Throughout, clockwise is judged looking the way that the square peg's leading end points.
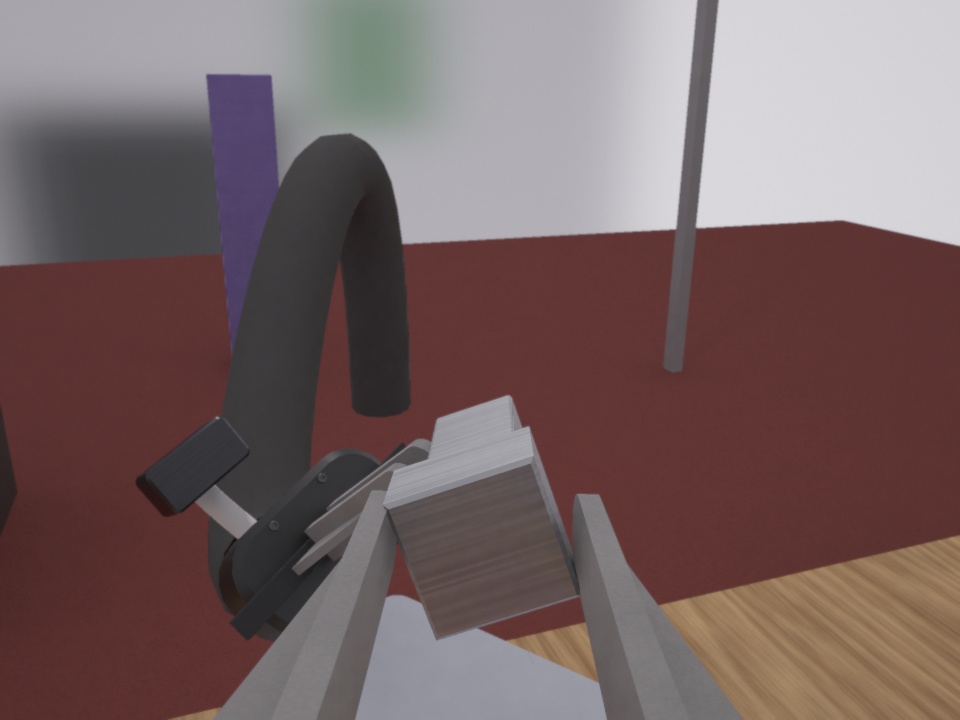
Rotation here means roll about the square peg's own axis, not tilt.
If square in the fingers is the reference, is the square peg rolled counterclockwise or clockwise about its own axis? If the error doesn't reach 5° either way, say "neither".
counterclockwise
